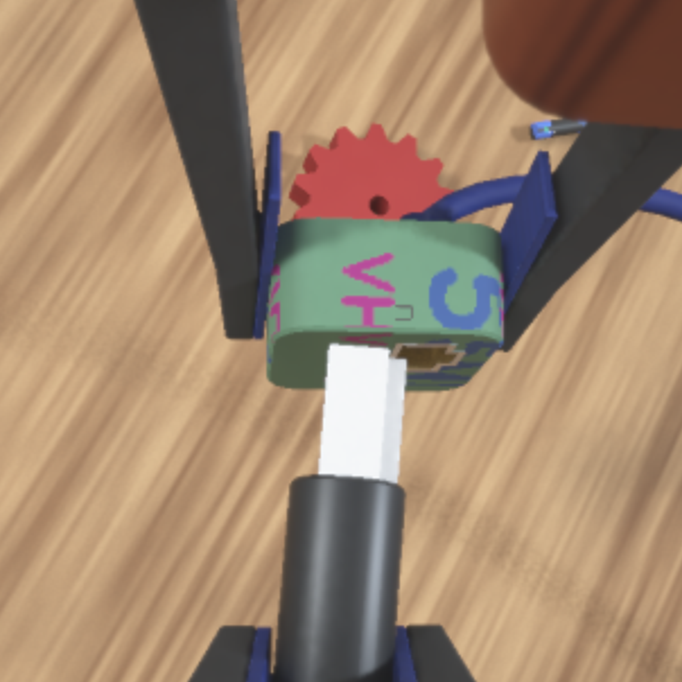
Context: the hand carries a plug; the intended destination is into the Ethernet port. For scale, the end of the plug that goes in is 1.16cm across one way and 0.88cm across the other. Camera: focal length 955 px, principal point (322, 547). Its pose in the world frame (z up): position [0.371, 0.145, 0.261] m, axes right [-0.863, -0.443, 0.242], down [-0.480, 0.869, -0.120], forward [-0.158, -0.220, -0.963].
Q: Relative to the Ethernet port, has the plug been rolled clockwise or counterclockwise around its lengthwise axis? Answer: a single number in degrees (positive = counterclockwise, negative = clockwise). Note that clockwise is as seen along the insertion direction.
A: 5
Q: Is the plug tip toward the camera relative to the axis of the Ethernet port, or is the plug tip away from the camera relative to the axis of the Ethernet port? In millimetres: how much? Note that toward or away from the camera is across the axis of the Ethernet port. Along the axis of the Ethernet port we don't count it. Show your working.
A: Tip at (357, 361), Ethernet port at (418, 358)
Gap along the axis ≈ 11.4 mm
Pushed straight in, it lands at (356, 266)
Its miss has a component of 91.1 px toward the camera
Scale that way ≈ 2.45 px/mm
Offset = 91.1 / 2.45 = 37.2 mm
=> 37.2 mm toward
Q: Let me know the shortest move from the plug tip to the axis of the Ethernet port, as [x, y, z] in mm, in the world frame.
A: [-16.7, -9.8, -32.8]
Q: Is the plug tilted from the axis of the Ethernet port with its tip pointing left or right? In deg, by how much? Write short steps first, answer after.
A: Tip at (357, 361)
30 mm back along its center line: (337, 619)
If it were straight, that would be at (360, 620)
The difference has a component of 22.8 px left
At about 8.83 px/mm, that's 22.8 / 8.83 = 2.6 mm
Its tail end leans asin(2.6 / 30) = 5° that way, so its tip points right
=> 5 deg right
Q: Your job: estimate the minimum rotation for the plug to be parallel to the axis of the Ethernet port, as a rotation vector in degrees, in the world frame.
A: [1, 0, 5]
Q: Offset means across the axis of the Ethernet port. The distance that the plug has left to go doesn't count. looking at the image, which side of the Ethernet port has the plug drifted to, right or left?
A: left
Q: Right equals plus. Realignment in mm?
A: 8.0 mm
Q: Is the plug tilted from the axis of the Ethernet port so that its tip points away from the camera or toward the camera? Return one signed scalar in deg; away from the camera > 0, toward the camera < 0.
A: 1
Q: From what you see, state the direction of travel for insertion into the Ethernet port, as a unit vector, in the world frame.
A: [0.47, -0.88, 0.02]
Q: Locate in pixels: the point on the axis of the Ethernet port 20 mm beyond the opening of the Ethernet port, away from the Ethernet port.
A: (420, 485)
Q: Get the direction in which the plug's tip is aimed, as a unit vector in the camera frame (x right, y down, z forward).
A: [0.08, -0.99, 0.10]
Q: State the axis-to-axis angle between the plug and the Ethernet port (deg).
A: 5
